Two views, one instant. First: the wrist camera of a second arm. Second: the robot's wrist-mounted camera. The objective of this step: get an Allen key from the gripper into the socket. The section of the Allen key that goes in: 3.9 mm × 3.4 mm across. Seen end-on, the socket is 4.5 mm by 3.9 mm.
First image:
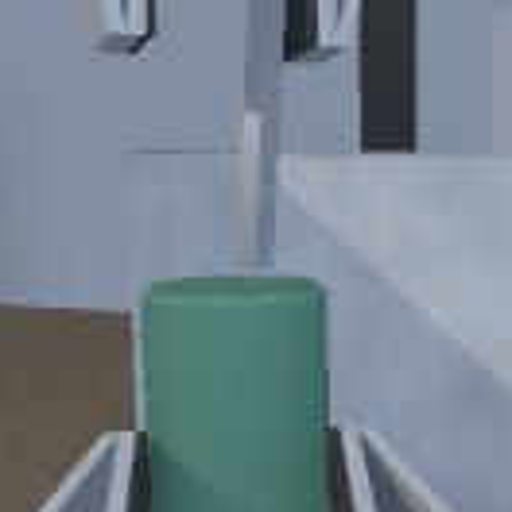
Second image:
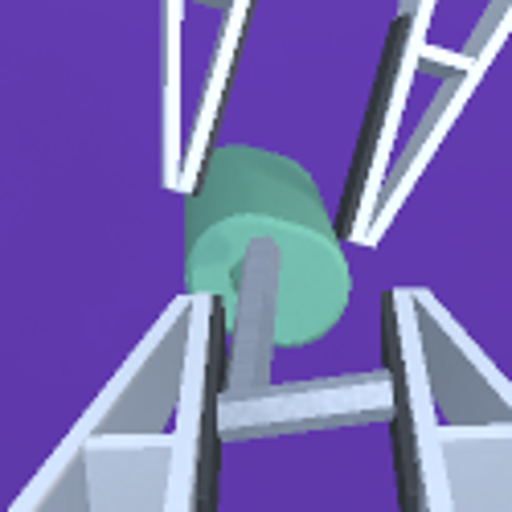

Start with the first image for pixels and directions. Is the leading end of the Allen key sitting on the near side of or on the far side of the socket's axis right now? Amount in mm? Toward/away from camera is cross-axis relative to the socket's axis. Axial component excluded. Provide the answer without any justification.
4 mm to the near side

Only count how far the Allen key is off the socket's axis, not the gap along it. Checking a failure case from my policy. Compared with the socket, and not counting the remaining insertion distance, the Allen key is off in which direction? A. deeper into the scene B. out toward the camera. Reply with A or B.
B

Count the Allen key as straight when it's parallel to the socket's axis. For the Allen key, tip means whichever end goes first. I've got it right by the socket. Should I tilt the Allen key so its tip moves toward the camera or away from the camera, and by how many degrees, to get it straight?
Tip away from the camera, 7°

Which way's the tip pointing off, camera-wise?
Toward the camera.

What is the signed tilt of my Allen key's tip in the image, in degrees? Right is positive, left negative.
-4°

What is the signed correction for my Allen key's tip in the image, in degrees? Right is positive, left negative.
4°
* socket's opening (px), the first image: (256, 284)
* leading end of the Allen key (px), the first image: (254, 267)
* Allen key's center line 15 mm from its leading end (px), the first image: (262, 105)
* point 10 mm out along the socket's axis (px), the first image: (253, 180)
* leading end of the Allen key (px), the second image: (262, 251)
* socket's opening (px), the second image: (249, 278)
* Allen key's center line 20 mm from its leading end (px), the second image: (252, 334)
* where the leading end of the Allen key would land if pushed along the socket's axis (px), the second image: (261, 245)
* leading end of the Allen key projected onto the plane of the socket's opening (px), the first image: (255, 291)
